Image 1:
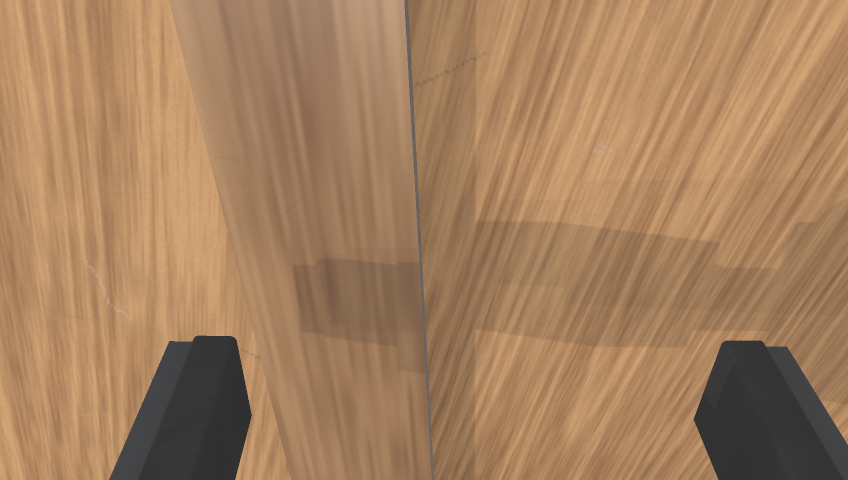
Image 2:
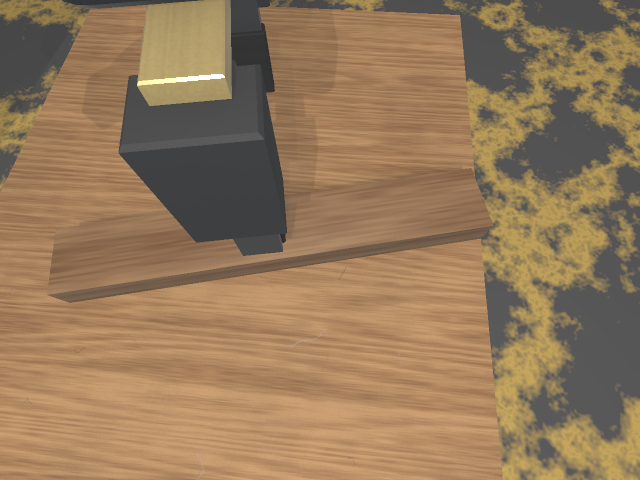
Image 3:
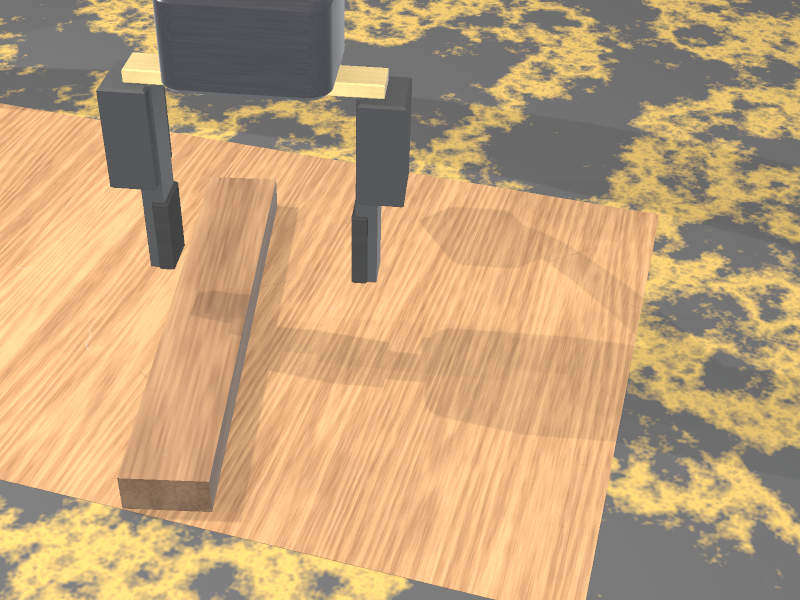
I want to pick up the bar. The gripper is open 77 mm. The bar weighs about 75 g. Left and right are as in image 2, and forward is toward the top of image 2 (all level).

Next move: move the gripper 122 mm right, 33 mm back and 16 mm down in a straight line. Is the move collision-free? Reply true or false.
true
